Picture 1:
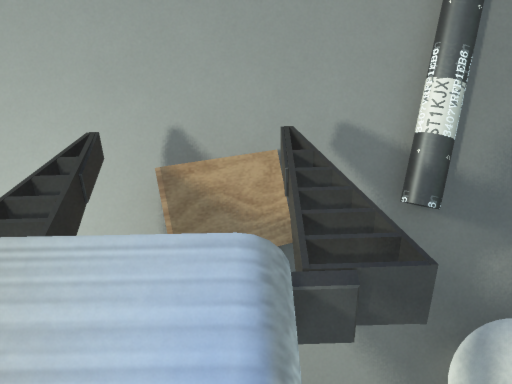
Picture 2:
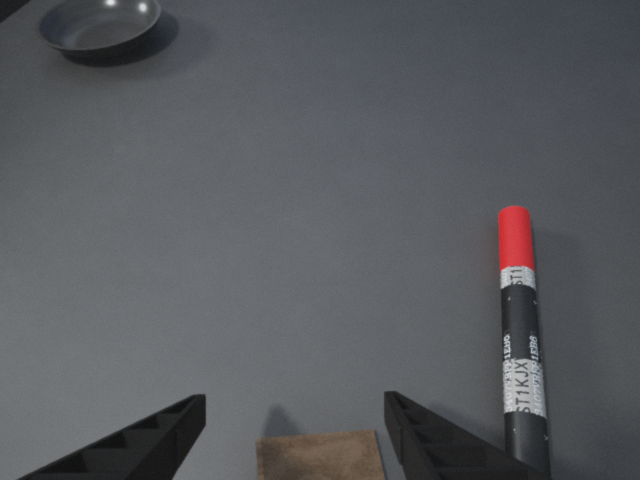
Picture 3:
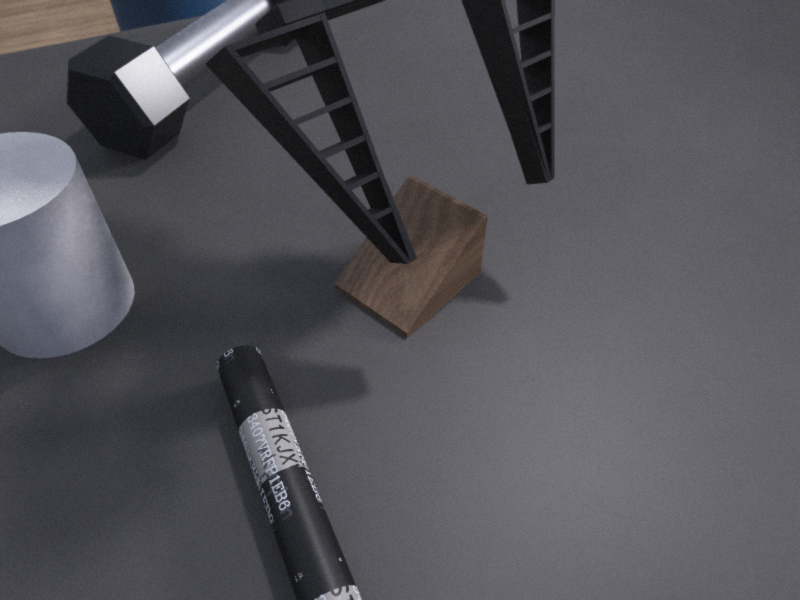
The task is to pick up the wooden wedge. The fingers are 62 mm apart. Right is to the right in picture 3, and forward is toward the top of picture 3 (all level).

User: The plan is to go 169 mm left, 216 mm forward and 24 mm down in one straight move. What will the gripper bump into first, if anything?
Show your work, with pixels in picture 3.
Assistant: Path of the gripper's tip: (476, 218) to (166, 15)
Height above the table: 43 mm to 19 mm
After 160 mm, a finger hits the dumbbell at (144, 52).
Answer: The dumbbell
